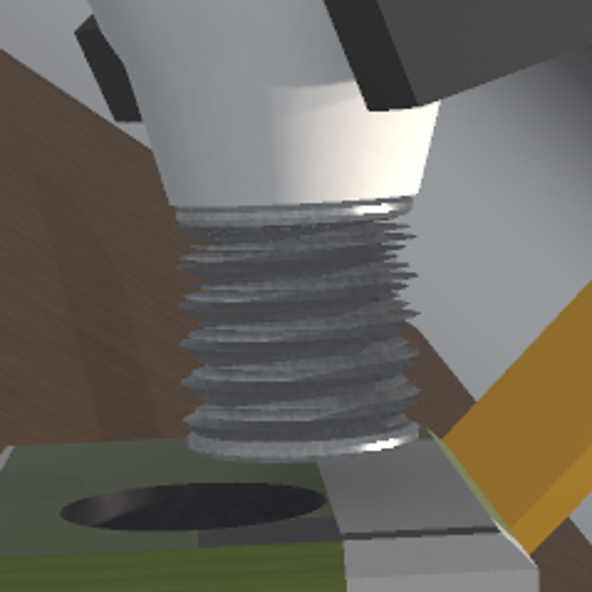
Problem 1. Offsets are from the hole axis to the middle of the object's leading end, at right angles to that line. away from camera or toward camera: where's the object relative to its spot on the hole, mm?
away from camera, 3.8 mm
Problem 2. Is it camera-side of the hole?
No.
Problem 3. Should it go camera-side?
Yes.
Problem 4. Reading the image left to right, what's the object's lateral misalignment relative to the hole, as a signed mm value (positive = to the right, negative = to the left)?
+5.5 mm
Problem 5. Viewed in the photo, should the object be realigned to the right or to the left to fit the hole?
Left
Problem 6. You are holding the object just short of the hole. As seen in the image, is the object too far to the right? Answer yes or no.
Yes
